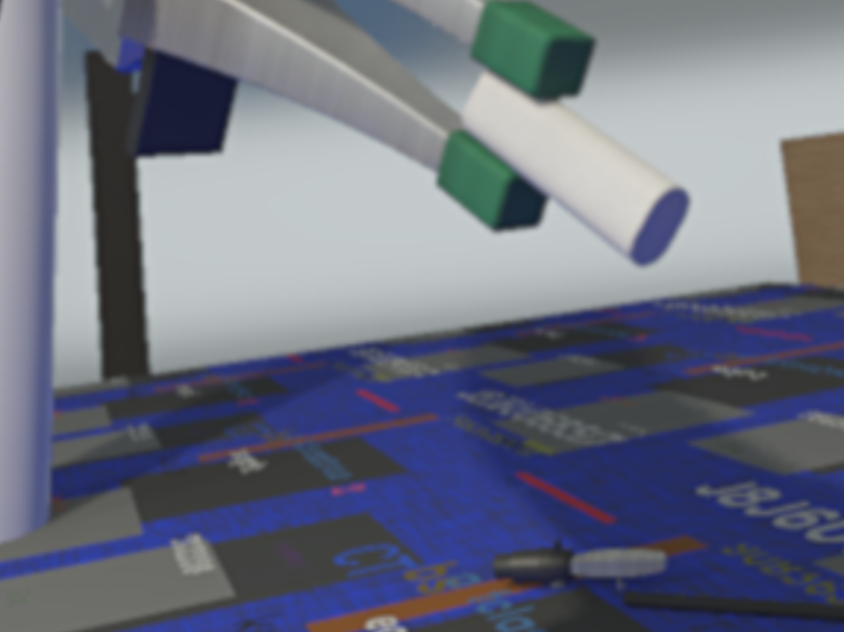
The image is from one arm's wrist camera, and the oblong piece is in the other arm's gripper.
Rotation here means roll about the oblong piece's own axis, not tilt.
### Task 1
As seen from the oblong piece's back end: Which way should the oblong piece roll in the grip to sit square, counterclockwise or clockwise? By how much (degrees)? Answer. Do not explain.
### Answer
clockwise, 16 deg

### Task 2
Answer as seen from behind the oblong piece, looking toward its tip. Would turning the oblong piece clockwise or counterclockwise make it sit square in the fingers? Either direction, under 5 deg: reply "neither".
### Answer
clockwise

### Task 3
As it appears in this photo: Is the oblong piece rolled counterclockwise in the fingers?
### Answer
no
